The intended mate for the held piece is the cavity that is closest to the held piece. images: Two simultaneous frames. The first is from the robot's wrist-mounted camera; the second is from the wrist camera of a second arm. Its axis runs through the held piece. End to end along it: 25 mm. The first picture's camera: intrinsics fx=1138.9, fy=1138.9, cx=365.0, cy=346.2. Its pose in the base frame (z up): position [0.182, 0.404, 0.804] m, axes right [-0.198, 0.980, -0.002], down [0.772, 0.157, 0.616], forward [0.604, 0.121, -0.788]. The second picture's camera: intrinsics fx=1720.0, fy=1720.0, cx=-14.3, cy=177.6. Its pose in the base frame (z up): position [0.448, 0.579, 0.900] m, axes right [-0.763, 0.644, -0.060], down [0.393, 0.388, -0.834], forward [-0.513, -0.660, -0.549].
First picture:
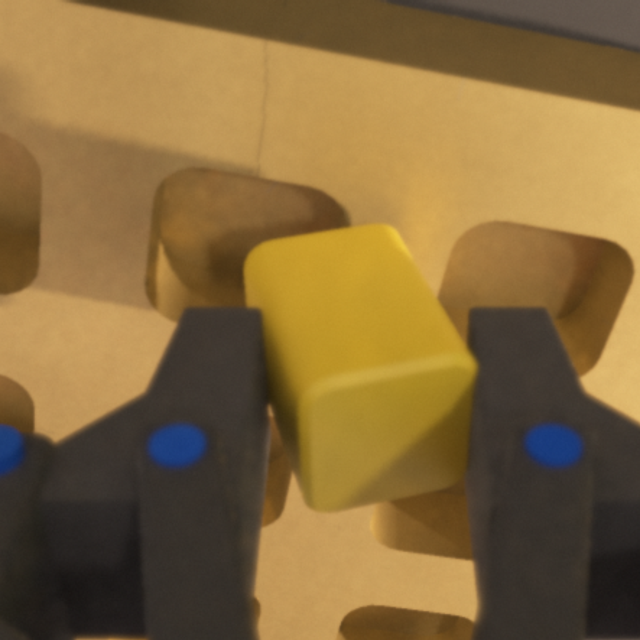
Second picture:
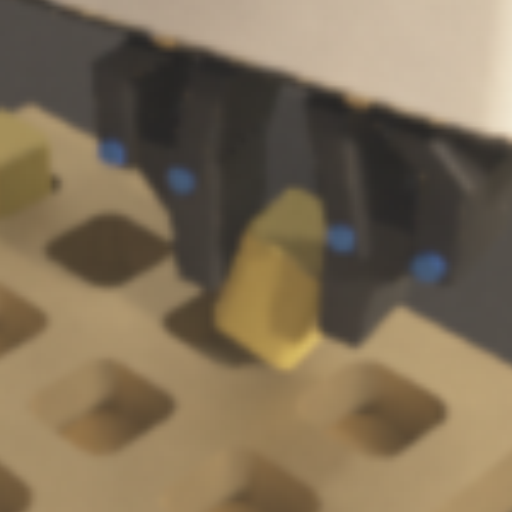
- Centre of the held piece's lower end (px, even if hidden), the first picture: (322, 294)
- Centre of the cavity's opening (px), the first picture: (244, 258)
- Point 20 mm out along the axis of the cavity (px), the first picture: (226, 369)
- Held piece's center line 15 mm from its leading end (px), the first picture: (361, 377)
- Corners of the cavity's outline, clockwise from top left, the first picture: (157, 159), (355, 194), (320, 347), (141, 318)
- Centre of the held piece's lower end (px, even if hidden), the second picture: (270, 324)
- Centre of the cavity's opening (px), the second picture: (231, 323)
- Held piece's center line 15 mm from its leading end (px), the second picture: (293, 269)
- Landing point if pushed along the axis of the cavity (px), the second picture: (269, 344)
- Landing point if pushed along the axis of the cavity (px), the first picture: (324, 270)

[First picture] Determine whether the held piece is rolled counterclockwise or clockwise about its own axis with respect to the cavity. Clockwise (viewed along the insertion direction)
Counterclockwise

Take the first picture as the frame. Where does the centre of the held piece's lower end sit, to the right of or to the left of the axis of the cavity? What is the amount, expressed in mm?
9.2 mm right

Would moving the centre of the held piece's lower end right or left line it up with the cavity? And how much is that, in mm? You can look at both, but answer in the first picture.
9.2 mm left

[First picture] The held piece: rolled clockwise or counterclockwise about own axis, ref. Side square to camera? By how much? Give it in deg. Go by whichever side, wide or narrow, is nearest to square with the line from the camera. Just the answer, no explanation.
19° clockwise

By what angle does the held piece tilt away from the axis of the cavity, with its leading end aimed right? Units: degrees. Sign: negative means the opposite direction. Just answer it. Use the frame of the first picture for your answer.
-17

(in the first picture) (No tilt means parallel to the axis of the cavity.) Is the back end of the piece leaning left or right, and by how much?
Right, 17°

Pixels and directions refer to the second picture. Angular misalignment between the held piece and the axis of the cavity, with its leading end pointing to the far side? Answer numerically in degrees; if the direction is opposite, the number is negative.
9

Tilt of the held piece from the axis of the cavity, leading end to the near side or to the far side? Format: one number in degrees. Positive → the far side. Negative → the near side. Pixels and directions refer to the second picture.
9
